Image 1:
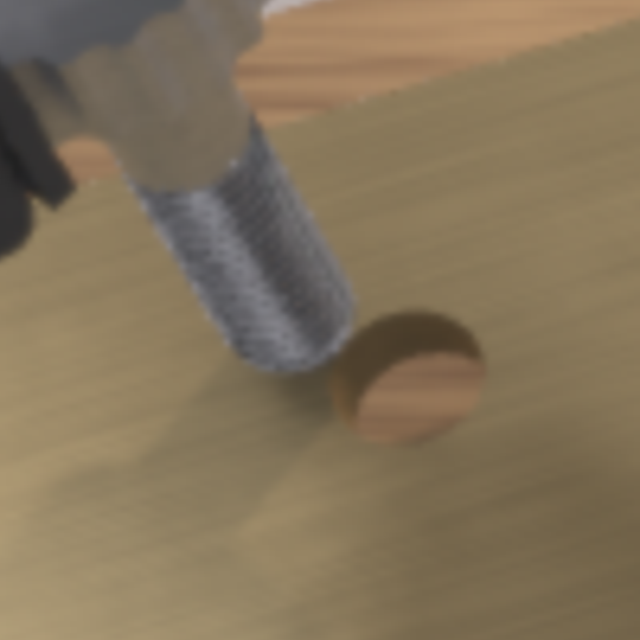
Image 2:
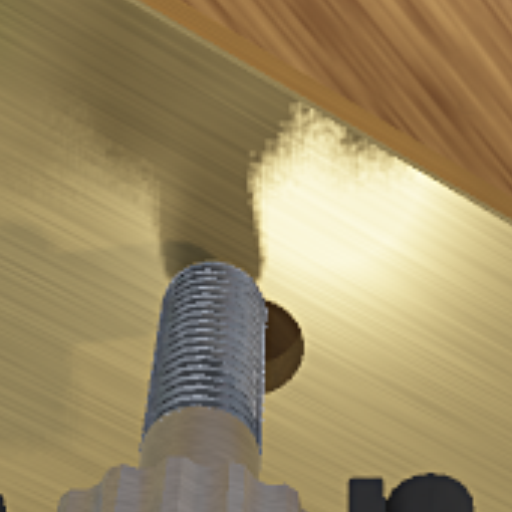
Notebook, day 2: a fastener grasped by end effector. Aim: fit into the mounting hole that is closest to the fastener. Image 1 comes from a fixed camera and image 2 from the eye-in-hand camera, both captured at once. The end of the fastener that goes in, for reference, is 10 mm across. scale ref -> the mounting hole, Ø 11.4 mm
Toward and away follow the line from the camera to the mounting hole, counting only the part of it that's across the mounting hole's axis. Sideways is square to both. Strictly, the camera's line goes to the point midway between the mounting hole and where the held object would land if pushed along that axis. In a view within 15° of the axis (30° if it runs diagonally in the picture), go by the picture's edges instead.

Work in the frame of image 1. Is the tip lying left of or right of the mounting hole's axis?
Left
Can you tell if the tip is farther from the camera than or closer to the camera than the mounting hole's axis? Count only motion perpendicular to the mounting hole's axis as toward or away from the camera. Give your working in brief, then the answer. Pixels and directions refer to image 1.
Image 1: tip at x=291, y=317, mounting hole at x=407, y=377
Image 2: tip at x=213, y=305, mounting hole at x=247, y=347
Let g be the gap along the axis, d the offset away from image 1's camera, and s the offset to the right in image 1
s ≈ -5.1 mm
In image 1 it looks 7.6 mm out along the axis: 0.54 g + 0.84 d + 0.01 s = 7.6
In image 2 it looks -3.7 mm out along the axis: 0.49 g - 0.84 d + 0.23 s = -3.7
Solving: g = 5.0 mm, d = 5.9 mm
Answer: Farther
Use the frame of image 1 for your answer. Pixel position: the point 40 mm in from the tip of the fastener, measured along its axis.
x=118, y=26
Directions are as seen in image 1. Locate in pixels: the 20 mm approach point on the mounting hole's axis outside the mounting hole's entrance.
x=330, y=242
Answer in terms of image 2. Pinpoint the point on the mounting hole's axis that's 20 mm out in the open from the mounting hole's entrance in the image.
x=242, y=456
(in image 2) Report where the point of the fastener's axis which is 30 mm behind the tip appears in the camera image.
x=197, y=483
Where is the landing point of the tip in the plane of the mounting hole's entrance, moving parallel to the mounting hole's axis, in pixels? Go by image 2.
x=216, y=282
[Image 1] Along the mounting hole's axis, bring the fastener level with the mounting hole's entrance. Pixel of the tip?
x=310, y=350
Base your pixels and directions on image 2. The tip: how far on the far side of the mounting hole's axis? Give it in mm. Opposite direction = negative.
-6.9
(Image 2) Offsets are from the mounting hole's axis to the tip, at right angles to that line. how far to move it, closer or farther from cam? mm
farther, 6.9 mm
